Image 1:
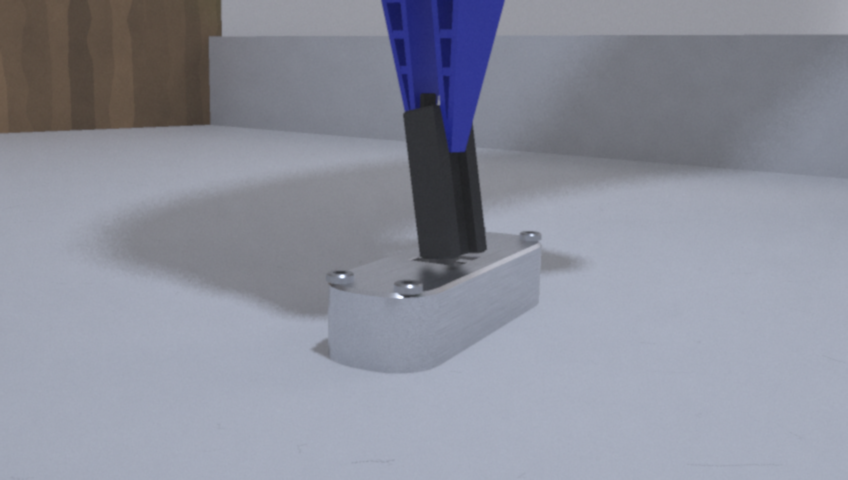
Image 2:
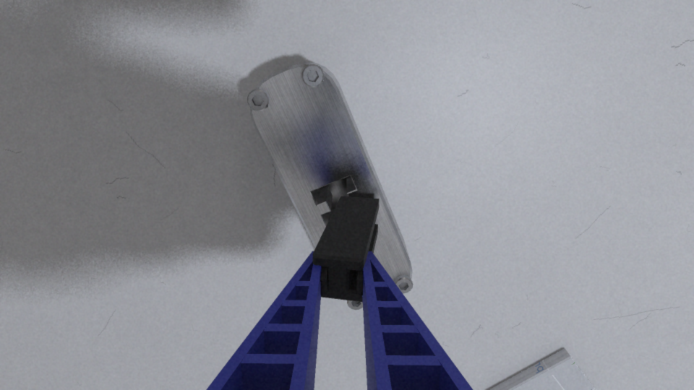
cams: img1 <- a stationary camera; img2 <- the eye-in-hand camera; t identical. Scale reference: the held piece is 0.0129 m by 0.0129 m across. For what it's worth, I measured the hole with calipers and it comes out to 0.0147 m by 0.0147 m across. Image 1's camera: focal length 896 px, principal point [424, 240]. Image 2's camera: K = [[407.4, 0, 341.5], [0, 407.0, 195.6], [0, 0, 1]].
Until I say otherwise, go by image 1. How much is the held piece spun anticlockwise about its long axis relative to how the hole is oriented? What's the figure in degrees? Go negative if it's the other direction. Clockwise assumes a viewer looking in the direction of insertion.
-24
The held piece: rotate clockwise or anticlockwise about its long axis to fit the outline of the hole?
anticlockwise
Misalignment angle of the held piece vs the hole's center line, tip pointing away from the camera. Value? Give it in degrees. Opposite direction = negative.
-6
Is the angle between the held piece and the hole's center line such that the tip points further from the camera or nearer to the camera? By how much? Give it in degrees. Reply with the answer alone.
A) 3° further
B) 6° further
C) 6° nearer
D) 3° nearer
C
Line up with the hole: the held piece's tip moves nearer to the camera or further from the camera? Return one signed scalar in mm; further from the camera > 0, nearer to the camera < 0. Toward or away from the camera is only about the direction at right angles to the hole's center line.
7.5
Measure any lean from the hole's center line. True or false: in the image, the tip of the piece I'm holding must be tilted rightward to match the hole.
False
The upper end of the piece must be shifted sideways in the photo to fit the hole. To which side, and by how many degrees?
Right, 8°
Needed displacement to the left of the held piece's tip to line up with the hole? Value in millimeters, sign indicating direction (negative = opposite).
2.4
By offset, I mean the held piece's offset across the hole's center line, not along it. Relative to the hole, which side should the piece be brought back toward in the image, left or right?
Left
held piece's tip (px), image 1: [453, 255]
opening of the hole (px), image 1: [444, 258]
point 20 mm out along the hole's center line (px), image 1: [446, 186]
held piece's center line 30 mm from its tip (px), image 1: [440, 143]
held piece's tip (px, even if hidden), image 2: [359, 213]
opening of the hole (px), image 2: [338, 202]
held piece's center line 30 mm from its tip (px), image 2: [344, 259]
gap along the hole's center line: 2.4 mm
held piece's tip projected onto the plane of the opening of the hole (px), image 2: [359, 211]
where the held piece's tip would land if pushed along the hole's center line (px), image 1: [453, 264]
